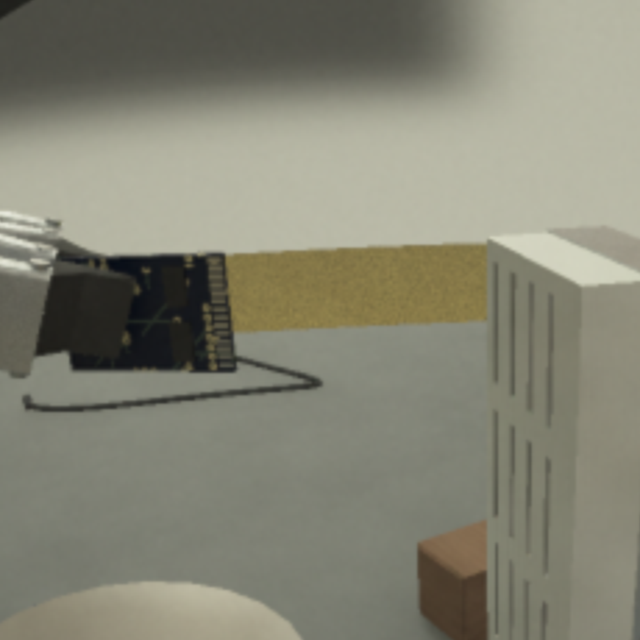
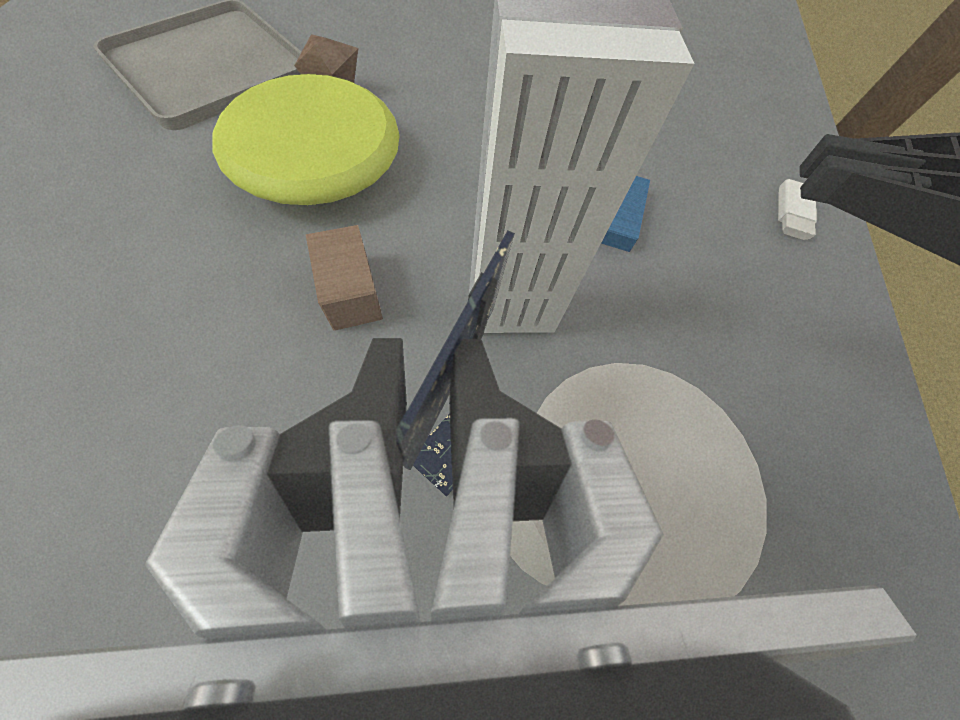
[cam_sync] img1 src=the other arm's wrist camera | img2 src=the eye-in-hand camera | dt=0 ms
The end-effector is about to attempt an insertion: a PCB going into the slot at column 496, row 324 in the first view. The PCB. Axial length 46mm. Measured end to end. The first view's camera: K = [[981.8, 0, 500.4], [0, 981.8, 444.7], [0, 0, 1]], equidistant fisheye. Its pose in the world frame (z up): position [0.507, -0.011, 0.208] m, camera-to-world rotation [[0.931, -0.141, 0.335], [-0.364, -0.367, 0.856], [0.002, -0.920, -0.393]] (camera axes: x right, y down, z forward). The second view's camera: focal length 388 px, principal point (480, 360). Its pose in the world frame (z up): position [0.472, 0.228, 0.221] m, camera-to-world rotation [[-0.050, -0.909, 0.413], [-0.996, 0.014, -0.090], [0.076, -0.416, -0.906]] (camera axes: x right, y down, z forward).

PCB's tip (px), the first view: (230, 313)
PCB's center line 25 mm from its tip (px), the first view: (136, 314)
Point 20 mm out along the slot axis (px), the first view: (417, 333)
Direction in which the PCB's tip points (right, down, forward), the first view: [0.99, 0.03, -0.10]
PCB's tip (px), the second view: (499, 275)
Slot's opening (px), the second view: (519, 126)
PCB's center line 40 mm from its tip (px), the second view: (418, 428)
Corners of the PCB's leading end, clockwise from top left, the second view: (507, 229), (515, 232), (493, 309), (488, 306)
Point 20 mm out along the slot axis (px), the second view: (525, 171)
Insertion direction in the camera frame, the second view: [-0.05, -0.91, 0.41]
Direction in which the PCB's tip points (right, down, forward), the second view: [0.41, -0.82, 0.40]
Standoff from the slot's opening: 62.8 mm
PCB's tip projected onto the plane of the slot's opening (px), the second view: (484, 103)
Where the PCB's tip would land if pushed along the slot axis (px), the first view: (479, 286)
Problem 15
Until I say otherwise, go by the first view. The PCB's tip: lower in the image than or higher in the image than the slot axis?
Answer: Higher
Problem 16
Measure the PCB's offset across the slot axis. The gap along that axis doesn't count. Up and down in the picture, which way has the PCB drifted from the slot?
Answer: Up
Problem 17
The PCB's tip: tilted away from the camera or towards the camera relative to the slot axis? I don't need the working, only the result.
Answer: Towards
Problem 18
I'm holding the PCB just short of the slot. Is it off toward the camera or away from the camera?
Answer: It's off away from the camera.
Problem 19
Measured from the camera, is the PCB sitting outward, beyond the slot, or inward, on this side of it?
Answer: Outward
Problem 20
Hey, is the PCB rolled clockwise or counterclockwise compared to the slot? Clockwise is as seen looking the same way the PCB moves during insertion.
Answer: Clockwise
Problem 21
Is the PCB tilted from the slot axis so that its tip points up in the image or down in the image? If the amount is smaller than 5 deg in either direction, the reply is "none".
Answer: Down
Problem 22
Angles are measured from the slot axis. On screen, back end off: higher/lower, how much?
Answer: Higher, 7°
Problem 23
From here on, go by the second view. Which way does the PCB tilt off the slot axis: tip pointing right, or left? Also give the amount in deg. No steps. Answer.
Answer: Right, 26 deg
